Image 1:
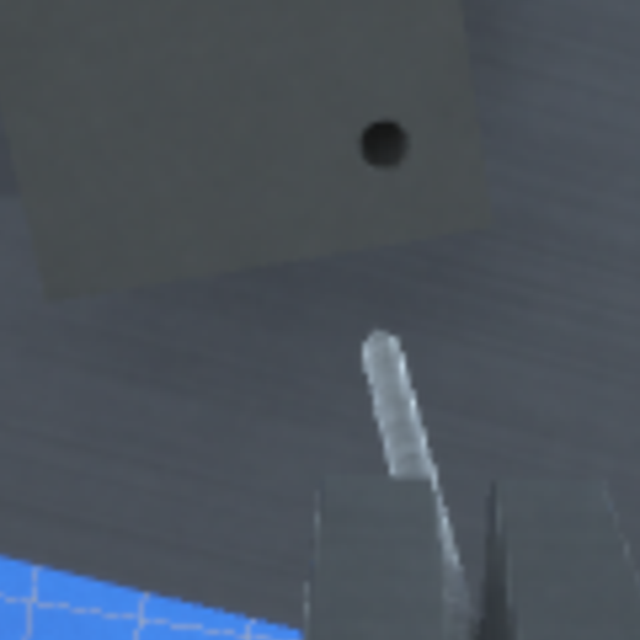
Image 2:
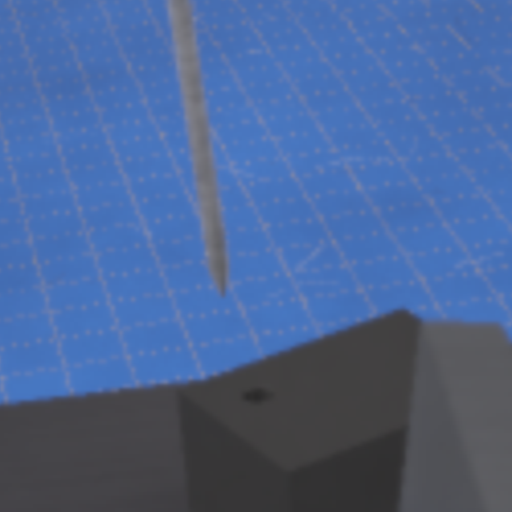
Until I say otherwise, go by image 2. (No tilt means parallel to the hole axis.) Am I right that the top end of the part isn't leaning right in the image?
Yes

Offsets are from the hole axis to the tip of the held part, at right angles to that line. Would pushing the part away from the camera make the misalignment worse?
Yes

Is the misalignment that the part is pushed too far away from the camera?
Yes

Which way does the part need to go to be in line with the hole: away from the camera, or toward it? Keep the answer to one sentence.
It needs to go toward the camera.

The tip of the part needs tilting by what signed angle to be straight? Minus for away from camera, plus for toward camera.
+3.2°

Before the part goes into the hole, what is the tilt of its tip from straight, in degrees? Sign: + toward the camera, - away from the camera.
-3.2°

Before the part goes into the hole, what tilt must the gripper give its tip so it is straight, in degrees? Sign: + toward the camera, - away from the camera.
+3.2°

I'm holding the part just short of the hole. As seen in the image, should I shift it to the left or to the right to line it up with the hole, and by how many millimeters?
To the right, 3.4 mm
